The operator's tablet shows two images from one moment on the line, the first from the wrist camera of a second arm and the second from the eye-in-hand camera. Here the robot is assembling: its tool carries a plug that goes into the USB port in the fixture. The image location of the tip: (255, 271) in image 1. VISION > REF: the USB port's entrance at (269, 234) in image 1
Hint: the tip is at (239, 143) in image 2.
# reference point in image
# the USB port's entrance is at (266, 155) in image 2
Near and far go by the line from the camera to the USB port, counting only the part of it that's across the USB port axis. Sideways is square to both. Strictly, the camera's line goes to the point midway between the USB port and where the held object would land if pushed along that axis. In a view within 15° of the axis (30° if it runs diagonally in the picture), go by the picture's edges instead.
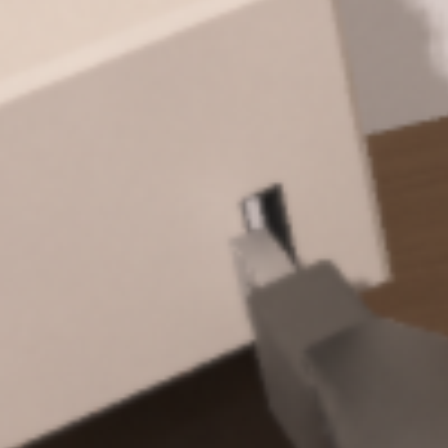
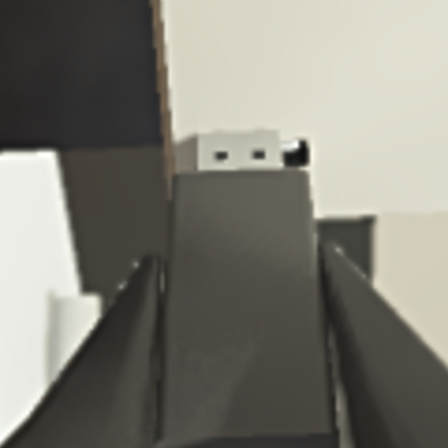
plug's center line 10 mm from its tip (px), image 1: (292, 323)
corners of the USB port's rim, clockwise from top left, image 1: (238, 199), (280, 181), (299, 267), (258, 285)
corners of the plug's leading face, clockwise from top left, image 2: (197, 132), (280, 128), (281, 154), (199, 157)
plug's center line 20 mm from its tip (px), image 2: (242, 239)
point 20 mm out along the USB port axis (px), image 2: (275, 254)
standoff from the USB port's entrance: 0.3 mm
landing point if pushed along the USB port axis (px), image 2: (239, 141)
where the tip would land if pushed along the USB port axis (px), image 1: (253, 269)
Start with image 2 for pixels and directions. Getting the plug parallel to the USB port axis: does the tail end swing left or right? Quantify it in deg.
right, 1°
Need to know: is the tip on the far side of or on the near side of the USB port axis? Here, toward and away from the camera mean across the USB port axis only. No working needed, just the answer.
near side
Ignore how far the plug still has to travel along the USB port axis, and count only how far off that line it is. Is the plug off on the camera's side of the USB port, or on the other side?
the camera's side
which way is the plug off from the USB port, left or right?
left
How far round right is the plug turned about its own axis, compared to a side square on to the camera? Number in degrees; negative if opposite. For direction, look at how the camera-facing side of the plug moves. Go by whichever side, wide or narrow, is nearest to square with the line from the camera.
-2
